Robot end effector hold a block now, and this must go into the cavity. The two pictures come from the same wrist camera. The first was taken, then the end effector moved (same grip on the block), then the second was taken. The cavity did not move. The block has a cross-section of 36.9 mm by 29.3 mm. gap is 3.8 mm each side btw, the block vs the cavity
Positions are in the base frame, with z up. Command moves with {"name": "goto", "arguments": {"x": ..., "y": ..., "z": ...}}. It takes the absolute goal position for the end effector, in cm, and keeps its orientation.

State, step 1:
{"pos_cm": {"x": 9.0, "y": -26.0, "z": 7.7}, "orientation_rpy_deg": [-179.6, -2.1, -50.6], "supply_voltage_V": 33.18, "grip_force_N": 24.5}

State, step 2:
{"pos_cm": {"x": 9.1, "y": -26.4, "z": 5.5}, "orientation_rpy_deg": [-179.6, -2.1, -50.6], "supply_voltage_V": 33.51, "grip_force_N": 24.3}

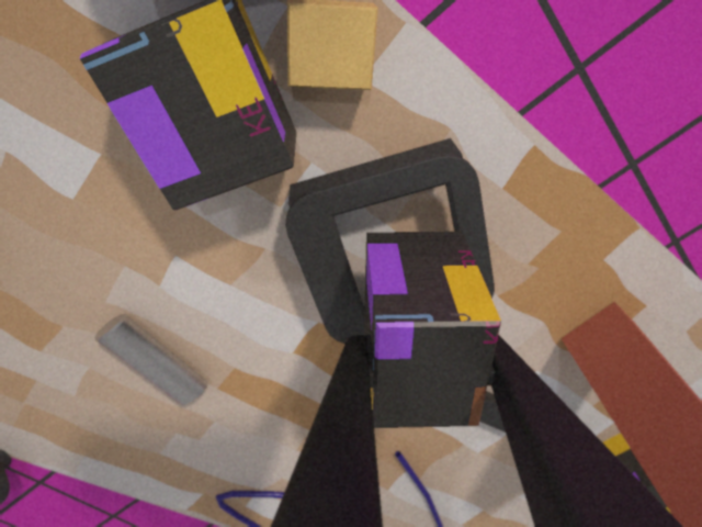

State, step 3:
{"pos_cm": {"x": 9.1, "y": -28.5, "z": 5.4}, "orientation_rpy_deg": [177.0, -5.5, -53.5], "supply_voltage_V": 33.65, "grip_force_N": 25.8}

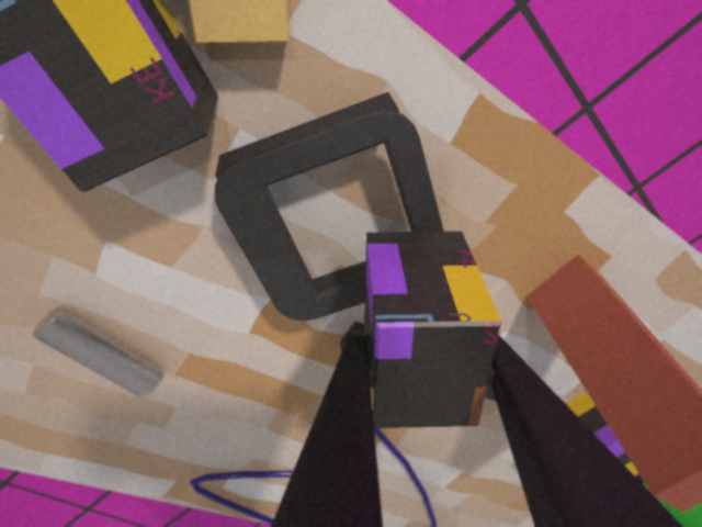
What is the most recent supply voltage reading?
33.65 V
